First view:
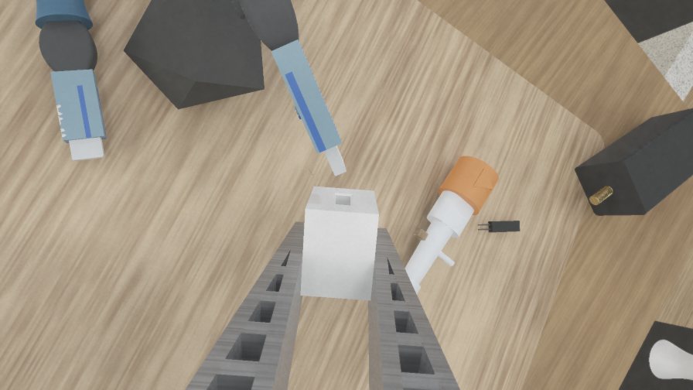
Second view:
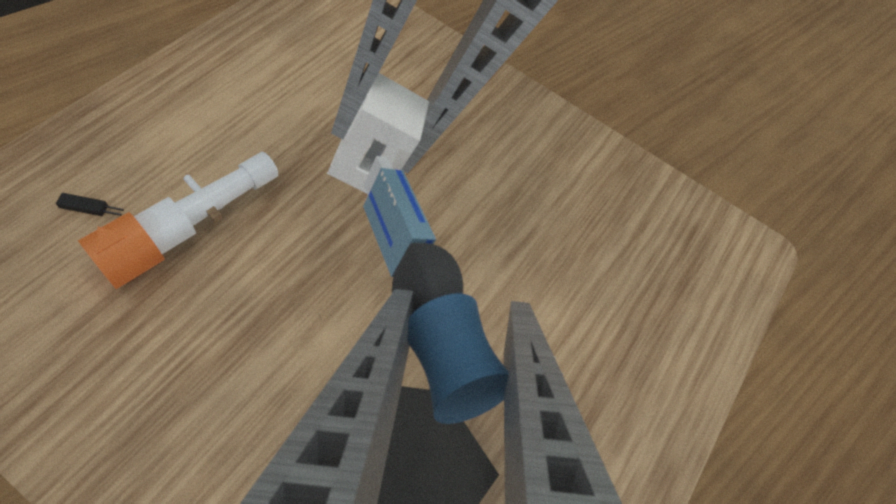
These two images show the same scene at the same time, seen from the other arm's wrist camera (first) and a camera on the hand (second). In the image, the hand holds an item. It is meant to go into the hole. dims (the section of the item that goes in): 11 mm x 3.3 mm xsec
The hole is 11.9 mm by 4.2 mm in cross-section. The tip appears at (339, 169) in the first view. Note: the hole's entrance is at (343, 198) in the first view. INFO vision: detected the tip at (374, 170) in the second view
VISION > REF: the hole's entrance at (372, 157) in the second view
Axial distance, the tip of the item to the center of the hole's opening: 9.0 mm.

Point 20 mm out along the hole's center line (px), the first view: (348, 127)
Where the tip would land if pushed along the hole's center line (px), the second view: (380, 153)
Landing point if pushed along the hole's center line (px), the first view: (337, 200)
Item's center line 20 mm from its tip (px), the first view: (309, 100)
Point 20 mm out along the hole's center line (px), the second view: (358, 197)
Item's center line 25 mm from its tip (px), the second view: (401, 232)
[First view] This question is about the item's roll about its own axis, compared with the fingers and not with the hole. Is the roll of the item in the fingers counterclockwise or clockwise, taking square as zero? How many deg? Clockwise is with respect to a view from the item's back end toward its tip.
25 deg clockwise
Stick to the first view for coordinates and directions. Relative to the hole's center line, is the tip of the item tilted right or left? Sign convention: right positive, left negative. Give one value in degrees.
27
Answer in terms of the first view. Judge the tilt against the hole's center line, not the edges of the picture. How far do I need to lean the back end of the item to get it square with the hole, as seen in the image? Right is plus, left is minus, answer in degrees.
27°
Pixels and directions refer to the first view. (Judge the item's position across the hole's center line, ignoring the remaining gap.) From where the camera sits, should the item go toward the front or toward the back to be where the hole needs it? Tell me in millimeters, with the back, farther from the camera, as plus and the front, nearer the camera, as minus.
+2.6 mm
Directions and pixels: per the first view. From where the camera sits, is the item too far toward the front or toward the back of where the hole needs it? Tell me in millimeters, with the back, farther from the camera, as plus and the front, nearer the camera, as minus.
-2.6 mm
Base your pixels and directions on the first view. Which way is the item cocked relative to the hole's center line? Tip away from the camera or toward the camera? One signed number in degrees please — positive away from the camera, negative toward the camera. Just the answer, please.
6
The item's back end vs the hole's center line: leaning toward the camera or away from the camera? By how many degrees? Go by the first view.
6 deg toward
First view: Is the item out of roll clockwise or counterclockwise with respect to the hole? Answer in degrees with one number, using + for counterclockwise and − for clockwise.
5
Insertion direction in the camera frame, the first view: [-0.08, 0.97, 0.24]
